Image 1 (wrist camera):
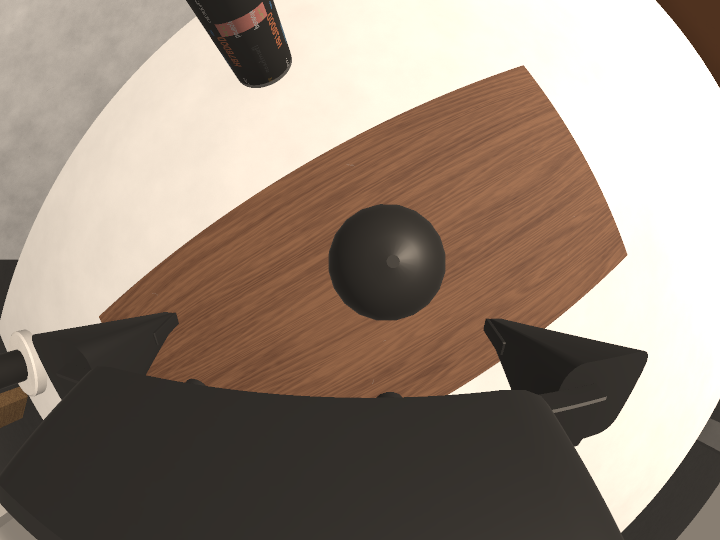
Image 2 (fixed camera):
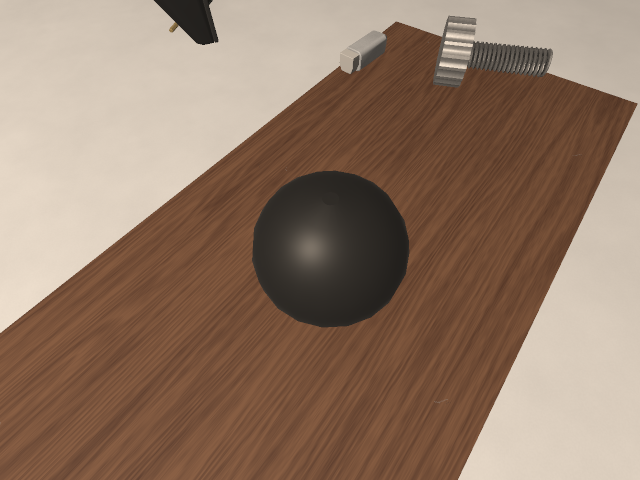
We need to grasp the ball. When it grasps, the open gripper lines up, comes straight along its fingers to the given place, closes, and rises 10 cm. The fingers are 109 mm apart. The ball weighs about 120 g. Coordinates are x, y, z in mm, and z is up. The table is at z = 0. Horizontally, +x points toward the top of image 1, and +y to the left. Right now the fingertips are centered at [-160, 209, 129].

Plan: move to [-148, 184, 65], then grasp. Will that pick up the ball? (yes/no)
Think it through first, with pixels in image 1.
Open fingertips: [284, 277] and [482, 279]
Their height above the table: 65 mm
Way in: clear.
The fingers overlap it by 7 mm from their tips.
They meet a corner or a slope.
That's too steep for friction to hold.
Answer: no

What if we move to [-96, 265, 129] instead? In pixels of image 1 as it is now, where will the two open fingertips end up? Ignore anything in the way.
[92, 167] and [320, 135]

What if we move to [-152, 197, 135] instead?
[196, 297] and [523, 300]

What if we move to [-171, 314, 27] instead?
[143, 303] and [268, 311]

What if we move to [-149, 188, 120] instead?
[236, 285] and [524, 287]
